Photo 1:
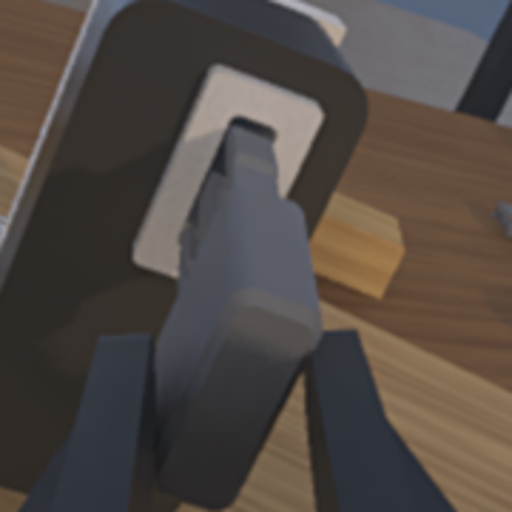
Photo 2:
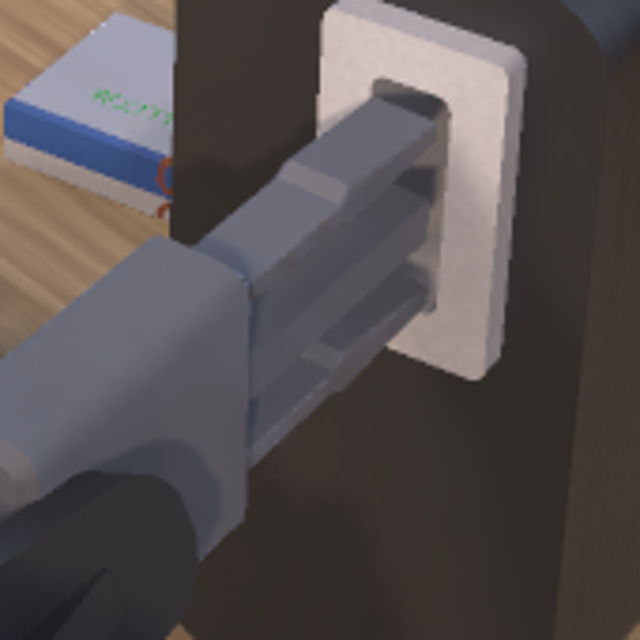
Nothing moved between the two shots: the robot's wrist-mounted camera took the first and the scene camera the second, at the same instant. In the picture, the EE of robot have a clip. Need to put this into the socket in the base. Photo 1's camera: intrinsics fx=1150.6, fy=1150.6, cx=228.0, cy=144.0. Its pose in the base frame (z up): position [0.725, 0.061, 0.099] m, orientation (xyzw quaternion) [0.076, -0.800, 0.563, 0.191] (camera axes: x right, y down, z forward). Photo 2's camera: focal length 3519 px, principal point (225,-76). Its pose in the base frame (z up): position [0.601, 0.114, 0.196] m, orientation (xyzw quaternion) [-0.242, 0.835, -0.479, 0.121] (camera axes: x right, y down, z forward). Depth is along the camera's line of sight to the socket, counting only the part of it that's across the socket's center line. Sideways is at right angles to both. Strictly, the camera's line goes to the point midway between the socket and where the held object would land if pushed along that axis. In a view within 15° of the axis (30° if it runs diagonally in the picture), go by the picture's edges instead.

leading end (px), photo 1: (226,190)
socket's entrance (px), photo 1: (226,188)
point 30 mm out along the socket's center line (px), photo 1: (254,306)
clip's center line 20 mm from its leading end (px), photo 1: (228,264)
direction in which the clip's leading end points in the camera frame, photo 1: [-0.01, -0.36, 0.93]
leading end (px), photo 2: (399,202)
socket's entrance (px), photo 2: (404,197)
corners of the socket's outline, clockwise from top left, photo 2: (372,72), (452,101), (435,319), (358,289)
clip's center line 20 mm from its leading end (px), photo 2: (234,348)
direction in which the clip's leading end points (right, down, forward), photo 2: [0.58, -0.43, 0.69]
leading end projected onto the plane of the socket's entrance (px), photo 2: (403,198)
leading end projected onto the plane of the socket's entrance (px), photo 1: (225,188)

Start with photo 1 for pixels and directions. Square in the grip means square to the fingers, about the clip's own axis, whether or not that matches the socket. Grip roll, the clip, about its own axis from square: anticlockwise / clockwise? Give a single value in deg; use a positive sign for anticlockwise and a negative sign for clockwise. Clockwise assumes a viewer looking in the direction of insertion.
-24

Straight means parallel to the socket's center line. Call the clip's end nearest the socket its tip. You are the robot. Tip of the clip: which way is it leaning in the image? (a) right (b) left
a

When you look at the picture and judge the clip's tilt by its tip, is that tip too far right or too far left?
The tip is too far right.
